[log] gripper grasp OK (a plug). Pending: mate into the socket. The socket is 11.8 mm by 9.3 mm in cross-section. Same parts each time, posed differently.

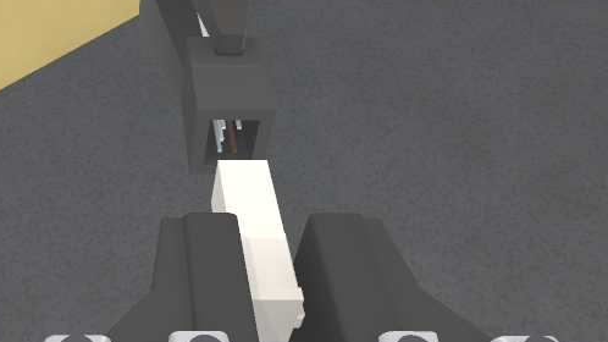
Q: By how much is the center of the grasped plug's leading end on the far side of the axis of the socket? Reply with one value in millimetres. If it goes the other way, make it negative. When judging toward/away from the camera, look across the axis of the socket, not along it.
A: 0

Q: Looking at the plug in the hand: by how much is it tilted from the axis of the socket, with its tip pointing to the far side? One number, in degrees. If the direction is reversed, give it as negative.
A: 0

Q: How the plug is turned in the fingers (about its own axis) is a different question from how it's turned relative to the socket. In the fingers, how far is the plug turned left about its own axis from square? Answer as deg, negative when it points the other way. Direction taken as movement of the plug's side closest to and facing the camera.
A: 0

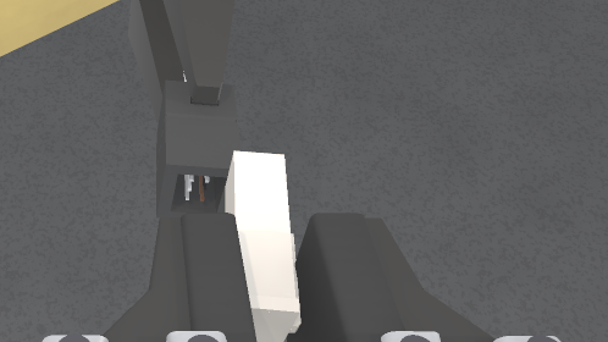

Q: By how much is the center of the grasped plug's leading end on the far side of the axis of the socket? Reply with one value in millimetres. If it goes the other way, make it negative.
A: -10

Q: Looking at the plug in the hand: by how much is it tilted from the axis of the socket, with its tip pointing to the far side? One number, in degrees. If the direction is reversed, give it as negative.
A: -4

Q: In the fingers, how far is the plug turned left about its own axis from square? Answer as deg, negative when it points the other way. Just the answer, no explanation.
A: 0

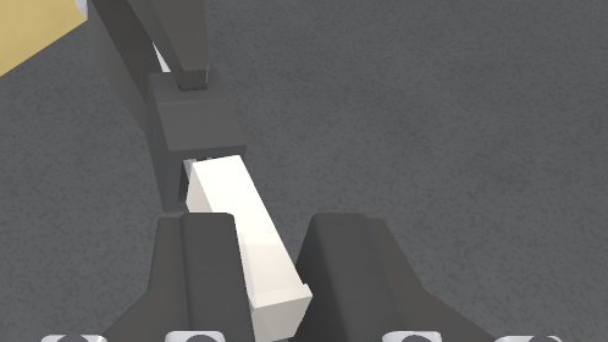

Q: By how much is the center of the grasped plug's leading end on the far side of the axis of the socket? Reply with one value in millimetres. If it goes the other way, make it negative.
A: -6

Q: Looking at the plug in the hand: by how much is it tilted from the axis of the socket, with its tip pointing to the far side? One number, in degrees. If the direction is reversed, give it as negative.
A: -5

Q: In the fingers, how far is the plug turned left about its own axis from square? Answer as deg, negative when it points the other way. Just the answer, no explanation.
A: -1

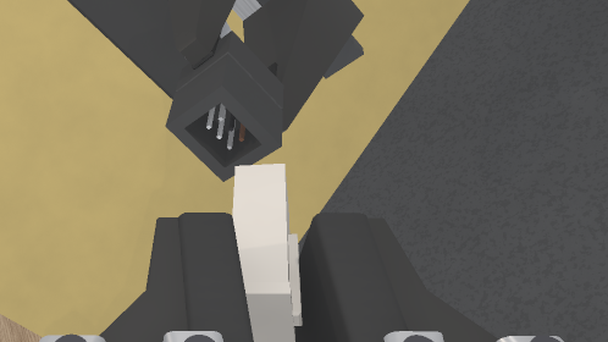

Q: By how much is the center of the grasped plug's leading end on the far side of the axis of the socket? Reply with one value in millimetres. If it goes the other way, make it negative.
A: 4

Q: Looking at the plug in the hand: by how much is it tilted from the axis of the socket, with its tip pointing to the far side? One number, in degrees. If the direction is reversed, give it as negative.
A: -4

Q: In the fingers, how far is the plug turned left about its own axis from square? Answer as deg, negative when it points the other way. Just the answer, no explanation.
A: 14

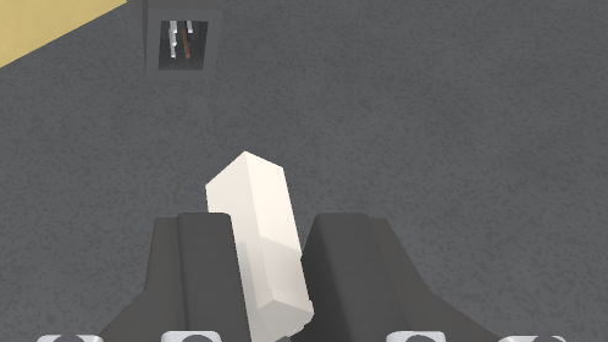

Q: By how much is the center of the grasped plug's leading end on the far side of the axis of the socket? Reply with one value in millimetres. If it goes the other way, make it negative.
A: 10

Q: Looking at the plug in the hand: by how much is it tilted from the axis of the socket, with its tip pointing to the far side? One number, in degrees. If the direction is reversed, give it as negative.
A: -5

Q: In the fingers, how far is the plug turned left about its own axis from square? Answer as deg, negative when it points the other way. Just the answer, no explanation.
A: -31

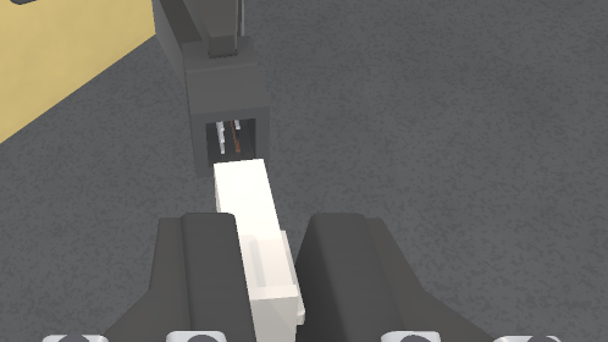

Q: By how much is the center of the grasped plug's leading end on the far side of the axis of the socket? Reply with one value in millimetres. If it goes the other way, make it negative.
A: 0

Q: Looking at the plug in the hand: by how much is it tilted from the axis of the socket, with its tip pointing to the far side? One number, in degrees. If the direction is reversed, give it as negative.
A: 0

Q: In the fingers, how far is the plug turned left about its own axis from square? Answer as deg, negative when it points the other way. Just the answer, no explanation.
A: 9
